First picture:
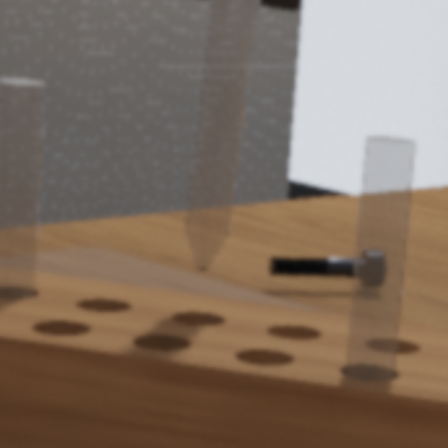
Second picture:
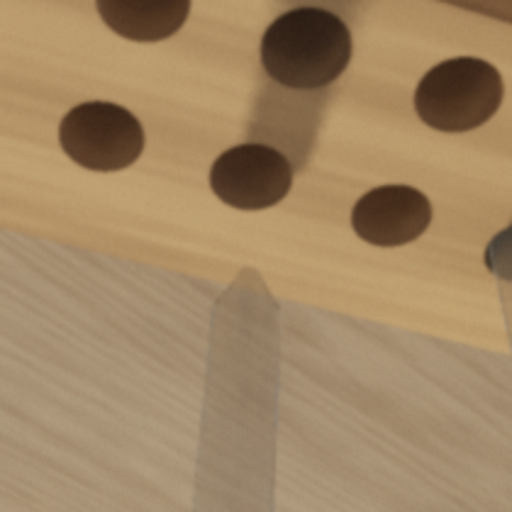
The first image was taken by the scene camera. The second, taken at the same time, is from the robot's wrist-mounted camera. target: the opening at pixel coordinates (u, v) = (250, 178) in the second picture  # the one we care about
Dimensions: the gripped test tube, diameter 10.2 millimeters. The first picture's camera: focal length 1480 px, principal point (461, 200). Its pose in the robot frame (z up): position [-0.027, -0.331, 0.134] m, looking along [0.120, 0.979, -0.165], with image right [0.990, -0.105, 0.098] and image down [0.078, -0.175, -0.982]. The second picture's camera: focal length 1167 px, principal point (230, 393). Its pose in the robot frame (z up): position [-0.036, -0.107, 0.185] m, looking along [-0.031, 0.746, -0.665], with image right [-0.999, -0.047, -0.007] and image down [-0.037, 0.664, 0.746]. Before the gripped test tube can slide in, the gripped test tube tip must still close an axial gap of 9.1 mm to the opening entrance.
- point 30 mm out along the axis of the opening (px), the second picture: (252, 320)
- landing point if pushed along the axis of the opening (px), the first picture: (199, 307)
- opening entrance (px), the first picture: (198, 318)
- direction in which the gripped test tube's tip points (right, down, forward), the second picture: [0.06, -0.75, 0.66]
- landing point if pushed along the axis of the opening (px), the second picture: (249, 232)
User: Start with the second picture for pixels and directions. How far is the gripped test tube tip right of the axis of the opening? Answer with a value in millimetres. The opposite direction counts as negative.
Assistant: 0
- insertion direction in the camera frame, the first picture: [-0.10, 0.98, 0.16]
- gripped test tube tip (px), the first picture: (202, 269)
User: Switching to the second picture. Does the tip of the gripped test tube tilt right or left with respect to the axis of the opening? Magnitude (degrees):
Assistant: right, 3°
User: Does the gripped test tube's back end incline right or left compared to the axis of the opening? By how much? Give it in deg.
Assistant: left, 3°
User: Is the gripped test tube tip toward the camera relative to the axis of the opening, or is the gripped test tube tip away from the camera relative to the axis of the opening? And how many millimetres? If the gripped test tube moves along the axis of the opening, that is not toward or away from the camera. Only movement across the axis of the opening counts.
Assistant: away, 11 mm
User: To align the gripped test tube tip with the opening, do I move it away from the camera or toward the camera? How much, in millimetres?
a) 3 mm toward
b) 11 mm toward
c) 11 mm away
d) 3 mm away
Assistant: b
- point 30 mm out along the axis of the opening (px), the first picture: (207, 189)
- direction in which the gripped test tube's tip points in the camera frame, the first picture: [-0.15, 0.98, 0.15]
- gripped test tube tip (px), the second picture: (249, 272)
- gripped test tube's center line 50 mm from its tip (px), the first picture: (228, 57)
